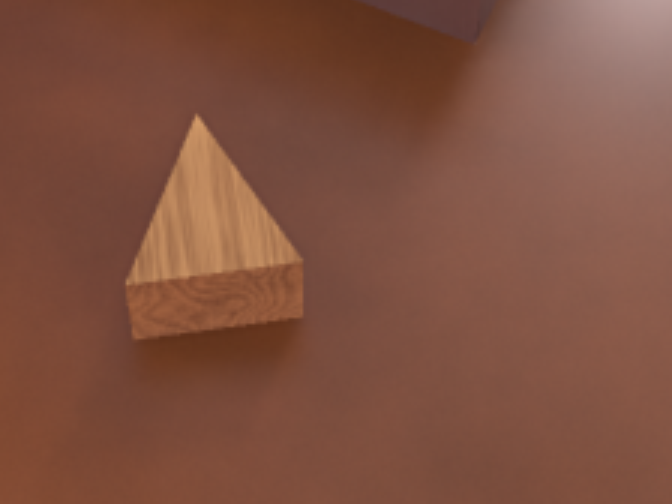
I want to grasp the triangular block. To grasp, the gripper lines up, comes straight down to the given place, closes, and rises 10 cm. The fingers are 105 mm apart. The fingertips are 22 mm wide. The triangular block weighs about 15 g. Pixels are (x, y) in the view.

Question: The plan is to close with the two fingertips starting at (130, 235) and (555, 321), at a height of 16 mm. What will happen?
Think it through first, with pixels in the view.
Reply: Way in: clear.
The fingers overlap it by 11 mm from their tips.
Width at the pads: 37 mm
Once gripped, the pads press on it head-on.
Weight: about 15 g
Center of mass: (210, 246), 5 mm horizontally from the middle of where it's gripped
The pads can hold that.
Answer: It's held firmly, and lifts cleanly.
